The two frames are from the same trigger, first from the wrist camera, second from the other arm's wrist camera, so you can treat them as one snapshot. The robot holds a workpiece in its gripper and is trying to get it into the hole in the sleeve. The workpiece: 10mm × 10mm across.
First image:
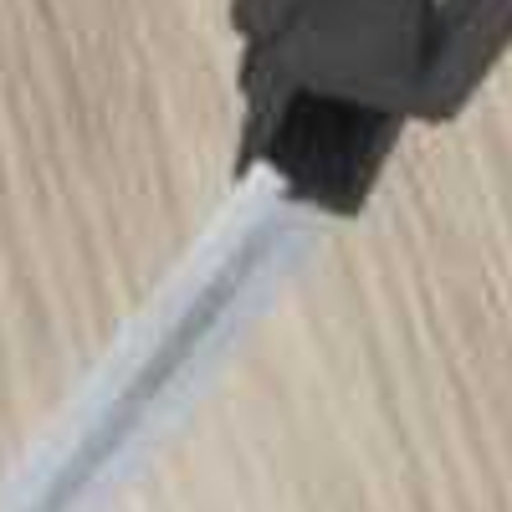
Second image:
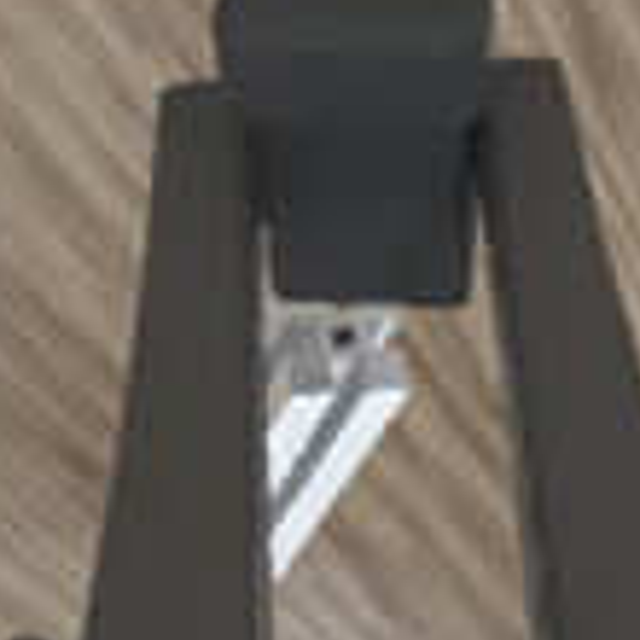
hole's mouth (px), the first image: (321, 142)
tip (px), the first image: (269, 224)
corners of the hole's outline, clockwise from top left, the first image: (295, 83), (390, 111), (347, 200), (255, 173)
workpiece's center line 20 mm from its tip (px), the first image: (181, 336)
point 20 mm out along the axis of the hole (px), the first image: (310, 241)
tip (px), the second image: (343, 336)
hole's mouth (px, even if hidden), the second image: (379, 229)
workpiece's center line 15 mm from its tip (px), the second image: (303, 402)
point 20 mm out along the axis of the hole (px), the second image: (391, 377)
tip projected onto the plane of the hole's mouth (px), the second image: (329, 212)
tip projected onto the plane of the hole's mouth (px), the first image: (280, 144)

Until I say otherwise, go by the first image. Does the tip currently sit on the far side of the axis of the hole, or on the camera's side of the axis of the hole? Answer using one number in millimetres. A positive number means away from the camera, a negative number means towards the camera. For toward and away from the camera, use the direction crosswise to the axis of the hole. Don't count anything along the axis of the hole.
0.3

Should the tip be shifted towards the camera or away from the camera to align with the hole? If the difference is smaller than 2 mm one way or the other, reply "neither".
neither

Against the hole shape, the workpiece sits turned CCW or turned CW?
CW

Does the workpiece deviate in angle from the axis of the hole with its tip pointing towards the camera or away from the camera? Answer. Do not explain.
towards

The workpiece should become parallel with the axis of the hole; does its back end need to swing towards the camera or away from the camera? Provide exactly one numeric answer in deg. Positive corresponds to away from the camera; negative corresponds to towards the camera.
-5

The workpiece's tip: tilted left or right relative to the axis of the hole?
right

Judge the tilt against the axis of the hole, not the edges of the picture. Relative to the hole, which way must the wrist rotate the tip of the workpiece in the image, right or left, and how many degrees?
Left, 20 degrees
